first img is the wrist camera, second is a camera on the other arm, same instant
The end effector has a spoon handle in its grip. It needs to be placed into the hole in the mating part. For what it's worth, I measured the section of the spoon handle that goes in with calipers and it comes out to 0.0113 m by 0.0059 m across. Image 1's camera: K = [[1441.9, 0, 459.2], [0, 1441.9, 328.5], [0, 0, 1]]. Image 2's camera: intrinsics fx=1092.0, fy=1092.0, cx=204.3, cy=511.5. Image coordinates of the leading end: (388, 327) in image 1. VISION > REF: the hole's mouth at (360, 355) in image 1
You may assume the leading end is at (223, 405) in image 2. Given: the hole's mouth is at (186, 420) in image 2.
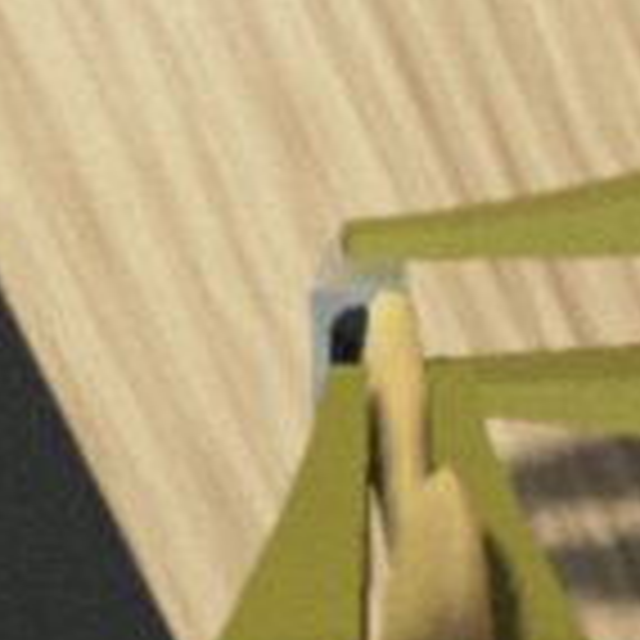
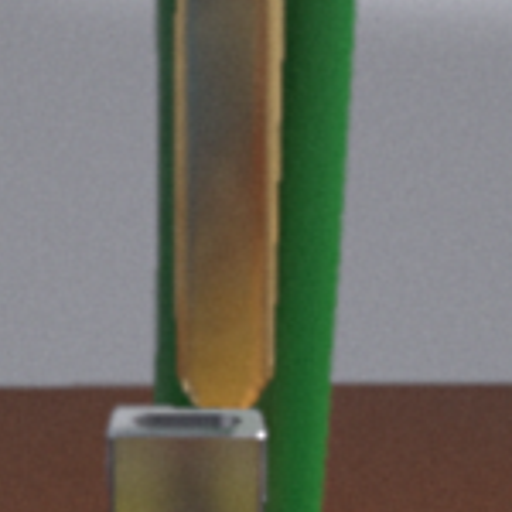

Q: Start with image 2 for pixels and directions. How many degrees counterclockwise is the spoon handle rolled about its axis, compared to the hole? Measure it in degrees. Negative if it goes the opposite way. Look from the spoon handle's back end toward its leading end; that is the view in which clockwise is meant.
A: -9
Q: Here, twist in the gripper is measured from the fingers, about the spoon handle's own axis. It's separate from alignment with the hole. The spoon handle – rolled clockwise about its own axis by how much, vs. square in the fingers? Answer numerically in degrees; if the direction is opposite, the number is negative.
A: 9
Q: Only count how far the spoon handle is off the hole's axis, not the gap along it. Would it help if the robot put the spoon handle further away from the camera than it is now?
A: Yes
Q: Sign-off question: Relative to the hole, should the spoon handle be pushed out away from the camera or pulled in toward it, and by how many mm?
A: Out away from the camera, 4 mm
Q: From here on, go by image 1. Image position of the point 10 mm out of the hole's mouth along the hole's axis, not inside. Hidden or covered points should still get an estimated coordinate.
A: (359, 374)
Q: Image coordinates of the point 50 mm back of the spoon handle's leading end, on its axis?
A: (399, 441)
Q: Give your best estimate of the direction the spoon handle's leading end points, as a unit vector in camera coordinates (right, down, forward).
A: [-0.07, -0.23, 0.97]
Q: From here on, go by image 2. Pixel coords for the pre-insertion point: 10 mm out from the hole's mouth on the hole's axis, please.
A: (186, 339)
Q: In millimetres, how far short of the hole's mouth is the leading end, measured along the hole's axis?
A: 3 mm
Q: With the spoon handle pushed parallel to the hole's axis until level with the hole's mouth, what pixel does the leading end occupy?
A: (223, 428)
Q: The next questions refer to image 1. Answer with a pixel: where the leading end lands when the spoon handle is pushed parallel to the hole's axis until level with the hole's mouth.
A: (388, 322)
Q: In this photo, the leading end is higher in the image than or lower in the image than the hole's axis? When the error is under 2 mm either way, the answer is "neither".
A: Higher
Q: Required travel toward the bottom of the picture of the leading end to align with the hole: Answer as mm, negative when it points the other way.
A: 4
